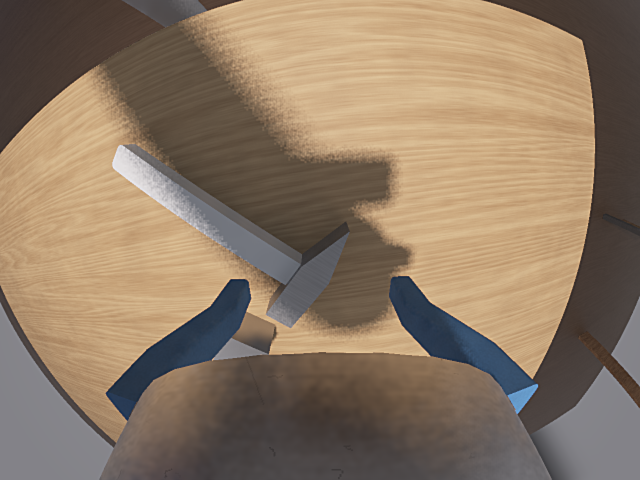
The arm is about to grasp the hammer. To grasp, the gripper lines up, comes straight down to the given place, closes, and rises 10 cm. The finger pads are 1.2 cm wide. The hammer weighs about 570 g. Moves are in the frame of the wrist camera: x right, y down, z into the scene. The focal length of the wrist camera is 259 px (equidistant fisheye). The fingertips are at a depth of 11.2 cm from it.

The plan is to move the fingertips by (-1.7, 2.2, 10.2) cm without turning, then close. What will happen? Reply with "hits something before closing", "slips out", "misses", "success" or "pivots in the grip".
misses
